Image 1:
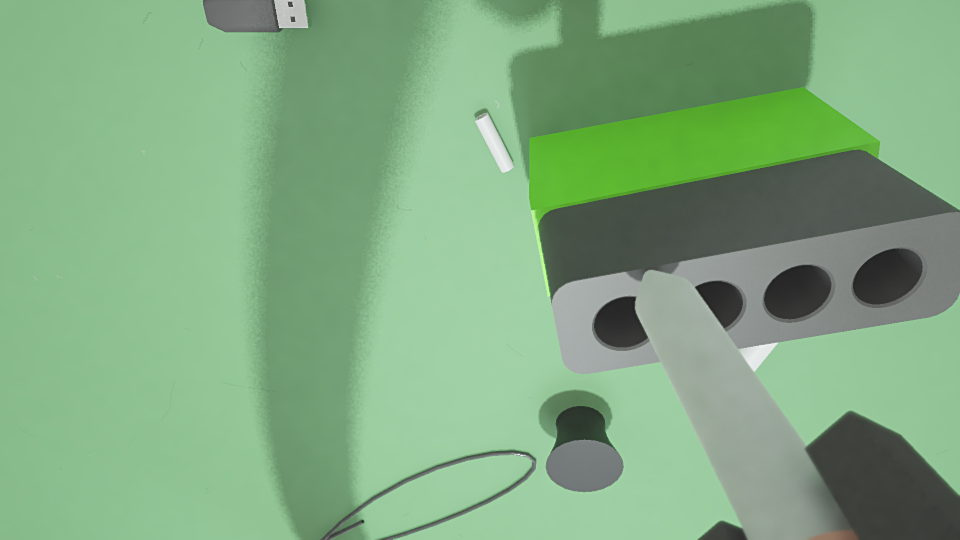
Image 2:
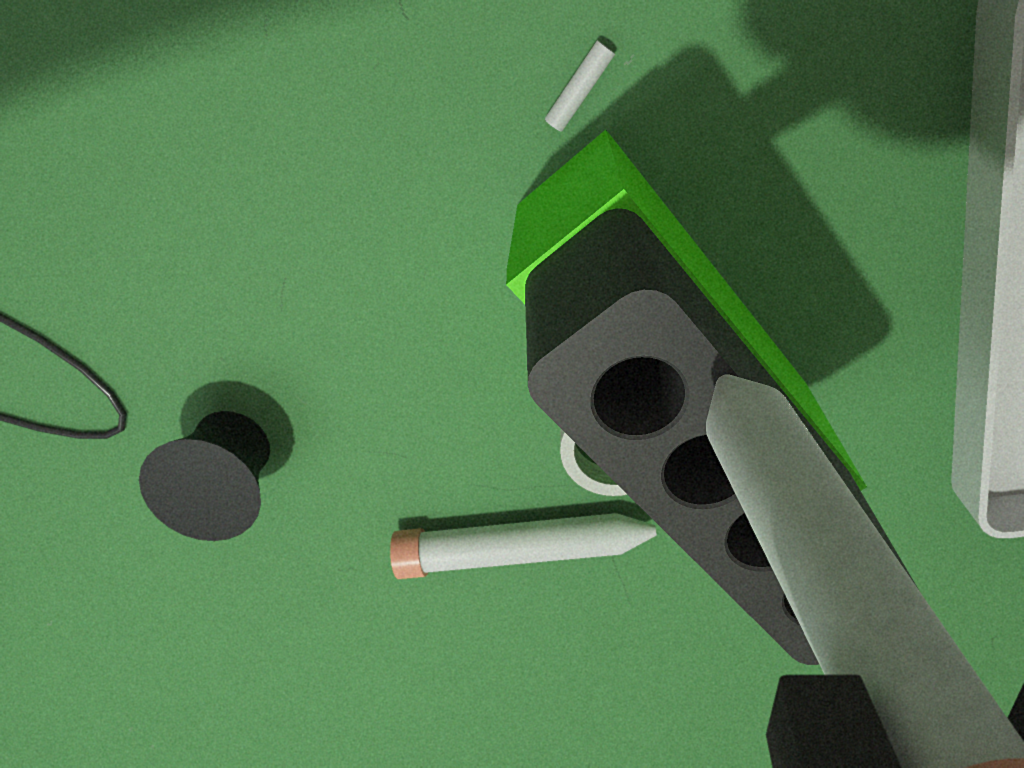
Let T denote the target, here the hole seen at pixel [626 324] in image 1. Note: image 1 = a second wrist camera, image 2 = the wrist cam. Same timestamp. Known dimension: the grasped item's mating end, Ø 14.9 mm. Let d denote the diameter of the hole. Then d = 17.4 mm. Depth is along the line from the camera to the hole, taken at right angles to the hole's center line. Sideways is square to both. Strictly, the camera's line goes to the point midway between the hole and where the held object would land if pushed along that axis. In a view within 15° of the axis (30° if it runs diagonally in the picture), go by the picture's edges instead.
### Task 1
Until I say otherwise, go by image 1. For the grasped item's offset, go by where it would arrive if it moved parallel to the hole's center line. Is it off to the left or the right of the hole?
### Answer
right
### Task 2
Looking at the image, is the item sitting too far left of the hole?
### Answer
No
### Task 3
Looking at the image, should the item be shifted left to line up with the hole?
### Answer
Yes
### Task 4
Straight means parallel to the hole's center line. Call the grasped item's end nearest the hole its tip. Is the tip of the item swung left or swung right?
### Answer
It's swung left.
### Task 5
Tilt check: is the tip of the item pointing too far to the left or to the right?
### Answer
left
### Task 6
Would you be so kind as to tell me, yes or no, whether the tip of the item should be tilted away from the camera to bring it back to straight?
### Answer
No
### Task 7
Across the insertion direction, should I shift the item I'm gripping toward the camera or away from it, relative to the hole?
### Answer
I should shift it away from the camera.
